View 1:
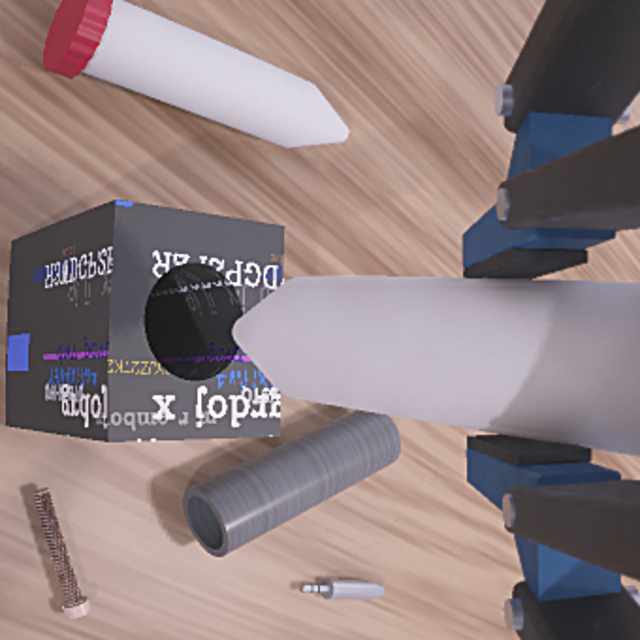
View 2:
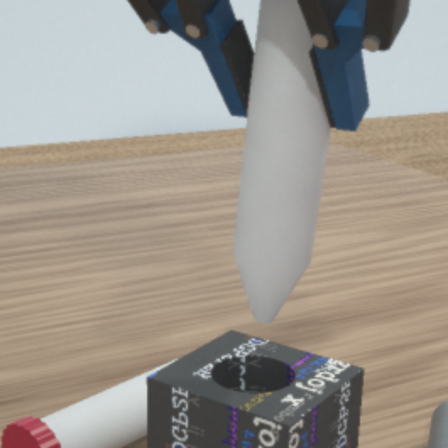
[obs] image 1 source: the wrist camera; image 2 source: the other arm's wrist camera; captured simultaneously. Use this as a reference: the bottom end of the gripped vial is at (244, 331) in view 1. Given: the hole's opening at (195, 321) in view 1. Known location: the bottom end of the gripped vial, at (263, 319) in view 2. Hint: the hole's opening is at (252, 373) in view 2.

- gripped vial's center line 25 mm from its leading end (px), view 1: (309, 337)
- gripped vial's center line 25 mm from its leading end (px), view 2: (272, 252)
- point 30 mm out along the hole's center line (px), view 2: (255, 295)
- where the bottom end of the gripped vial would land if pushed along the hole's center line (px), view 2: (261, 375)
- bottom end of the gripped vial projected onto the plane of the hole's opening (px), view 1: (196, 334)

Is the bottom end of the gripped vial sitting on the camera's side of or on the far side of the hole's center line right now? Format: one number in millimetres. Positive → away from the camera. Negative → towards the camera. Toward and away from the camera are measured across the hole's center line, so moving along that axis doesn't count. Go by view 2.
-1.6

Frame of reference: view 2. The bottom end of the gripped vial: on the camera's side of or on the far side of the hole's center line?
camera's side

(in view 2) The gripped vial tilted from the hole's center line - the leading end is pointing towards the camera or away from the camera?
away

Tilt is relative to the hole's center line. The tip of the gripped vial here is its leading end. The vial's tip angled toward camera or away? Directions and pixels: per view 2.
away

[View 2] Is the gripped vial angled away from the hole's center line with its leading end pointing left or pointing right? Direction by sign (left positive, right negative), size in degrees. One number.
+4.6

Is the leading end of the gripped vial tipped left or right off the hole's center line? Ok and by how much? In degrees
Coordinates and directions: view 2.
4.6° left
